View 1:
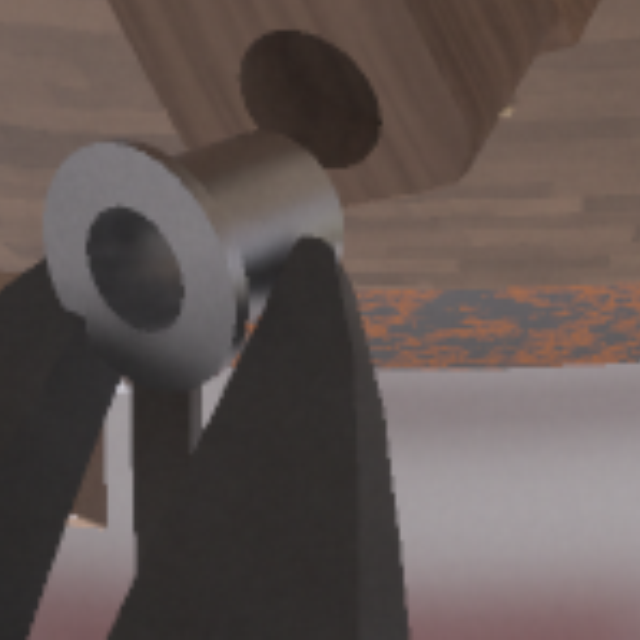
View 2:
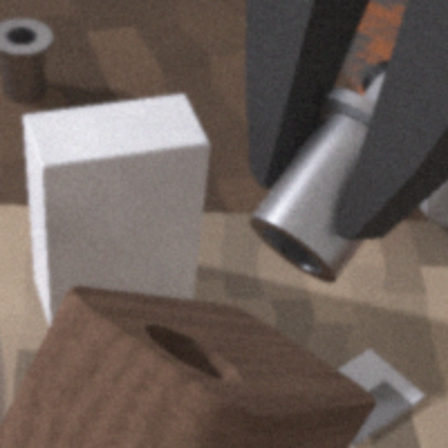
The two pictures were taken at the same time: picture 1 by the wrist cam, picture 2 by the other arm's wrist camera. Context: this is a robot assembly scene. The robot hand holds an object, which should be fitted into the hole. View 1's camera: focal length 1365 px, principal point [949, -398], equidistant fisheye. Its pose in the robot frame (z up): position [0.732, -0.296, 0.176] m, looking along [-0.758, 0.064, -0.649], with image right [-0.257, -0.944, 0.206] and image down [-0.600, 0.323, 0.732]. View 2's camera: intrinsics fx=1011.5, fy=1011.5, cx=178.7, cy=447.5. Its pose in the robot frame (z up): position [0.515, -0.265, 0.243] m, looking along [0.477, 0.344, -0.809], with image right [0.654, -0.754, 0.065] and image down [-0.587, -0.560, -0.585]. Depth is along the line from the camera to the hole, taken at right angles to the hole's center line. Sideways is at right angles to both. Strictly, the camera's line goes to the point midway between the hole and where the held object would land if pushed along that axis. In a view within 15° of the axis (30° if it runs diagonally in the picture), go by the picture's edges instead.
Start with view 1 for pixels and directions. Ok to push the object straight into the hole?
No. Swing the object's tail end 17.5° to the right and 9.0° further from the camera, pivoting on its leading end. Shift the object 4.6 mm to the left and 5.5 mm further from the camera. Then push it straight in.
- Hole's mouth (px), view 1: [308, 101]
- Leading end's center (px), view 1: [275, 211]
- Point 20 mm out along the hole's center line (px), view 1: [234, 191]
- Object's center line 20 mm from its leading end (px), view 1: [153, 262]
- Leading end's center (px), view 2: [292, 250]
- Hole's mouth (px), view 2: [193, 353]
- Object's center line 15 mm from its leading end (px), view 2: [346, 176]
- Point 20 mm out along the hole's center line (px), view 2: [250, 250]
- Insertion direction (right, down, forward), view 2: [-0.47, 0.83, 0.31]
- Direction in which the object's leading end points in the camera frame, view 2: [-0.59, 0.81, -0.01]
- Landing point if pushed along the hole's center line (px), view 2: [221, 374]
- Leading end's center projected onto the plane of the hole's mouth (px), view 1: [360, 100]

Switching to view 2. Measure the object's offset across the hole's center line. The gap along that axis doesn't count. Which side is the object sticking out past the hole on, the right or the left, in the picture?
right

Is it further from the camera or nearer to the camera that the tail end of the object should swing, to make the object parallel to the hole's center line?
Nearer

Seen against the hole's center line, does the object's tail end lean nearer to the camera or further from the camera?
Further

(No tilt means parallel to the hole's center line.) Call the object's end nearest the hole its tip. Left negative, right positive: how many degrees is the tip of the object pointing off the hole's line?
-6.5°

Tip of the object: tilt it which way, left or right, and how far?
6.5° to the right
